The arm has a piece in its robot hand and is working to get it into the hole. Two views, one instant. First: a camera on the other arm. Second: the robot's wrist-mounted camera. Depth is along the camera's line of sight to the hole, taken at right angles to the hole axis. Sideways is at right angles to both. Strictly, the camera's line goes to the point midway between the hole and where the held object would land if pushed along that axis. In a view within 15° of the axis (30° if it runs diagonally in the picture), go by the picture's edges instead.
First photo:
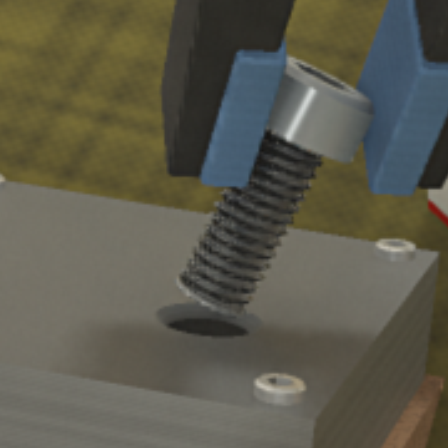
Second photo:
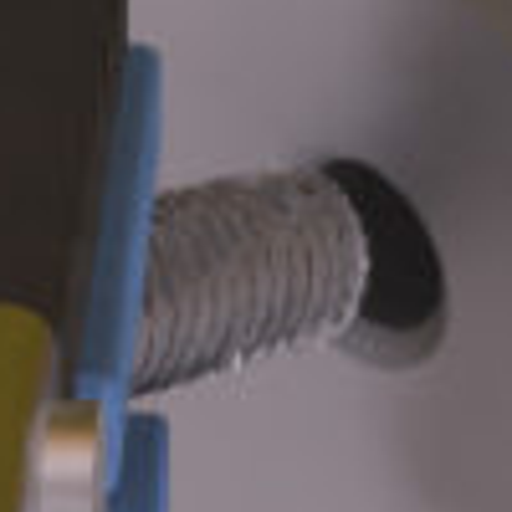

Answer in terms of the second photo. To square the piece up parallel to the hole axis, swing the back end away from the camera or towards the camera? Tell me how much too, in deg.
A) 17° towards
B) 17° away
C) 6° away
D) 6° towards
B
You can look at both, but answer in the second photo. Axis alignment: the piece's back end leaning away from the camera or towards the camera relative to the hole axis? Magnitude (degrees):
Towards, 17°
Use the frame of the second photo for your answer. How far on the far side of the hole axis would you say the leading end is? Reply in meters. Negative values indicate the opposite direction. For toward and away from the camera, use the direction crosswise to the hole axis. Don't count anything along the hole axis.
0.0014
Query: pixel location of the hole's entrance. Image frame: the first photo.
(209, 319)
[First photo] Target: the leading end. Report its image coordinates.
(208, 299)
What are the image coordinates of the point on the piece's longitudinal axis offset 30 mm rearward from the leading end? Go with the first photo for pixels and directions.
(319, 86)
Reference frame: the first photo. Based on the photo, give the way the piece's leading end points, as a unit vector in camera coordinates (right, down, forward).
[-0.46, 0.87, 0.15]
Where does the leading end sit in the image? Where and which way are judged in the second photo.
(300, 255)
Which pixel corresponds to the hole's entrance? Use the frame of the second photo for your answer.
(353, 258)
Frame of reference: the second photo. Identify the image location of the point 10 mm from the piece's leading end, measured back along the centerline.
(183, 282)
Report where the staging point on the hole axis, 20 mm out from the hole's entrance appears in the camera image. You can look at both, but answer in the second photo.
(96, 453)
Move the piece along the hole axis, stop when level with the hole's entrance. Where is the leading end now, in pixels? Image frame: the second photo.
(321, 239)
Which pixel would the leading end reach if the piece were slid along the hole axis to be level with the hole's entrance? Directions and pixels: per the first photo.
(207, 313)
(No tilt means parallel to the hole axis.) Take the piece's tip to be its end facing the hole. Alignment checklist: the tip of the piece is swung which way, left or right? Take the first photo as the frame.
left
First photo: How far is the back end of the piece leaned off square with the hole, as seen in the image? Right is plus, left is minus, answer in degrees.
21°
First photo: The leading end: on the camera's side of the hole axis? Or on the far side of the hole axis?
Far side
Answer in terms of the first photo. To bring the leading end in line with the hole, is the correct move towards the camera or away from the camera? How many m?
Towards, 0.0023 m
